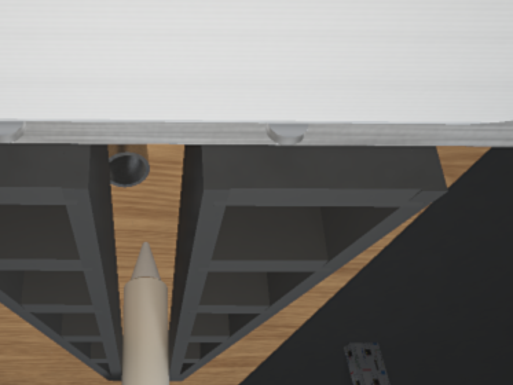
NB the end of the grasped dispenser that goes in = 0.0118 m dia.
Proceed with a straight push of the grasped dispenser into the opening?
Not yet. Swing the grasped dispenser's tail end 6 deg to the right, pivoting on its tip. Shift the grasped dispenser 3.9 mm to the left and 25.0 mm nearer to the camera. Then guide it straight in.
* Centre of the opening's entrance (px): (126, 170)
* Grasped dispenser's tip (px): (145, 244)
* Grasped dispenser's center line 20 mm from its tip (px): (145, 293)
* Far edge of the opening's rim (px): (127, 184)
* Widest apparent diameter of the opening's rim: 40 px
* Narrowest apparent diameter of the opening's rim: 29 px
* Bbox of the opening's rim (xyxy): [106, 155, 145, 184]
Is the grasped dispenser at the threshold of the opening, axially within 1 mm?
No
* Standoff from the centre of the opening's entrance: 10.5 mm
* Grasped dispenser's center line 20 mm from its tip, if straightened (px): (151, 293)
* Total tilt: 6 deg
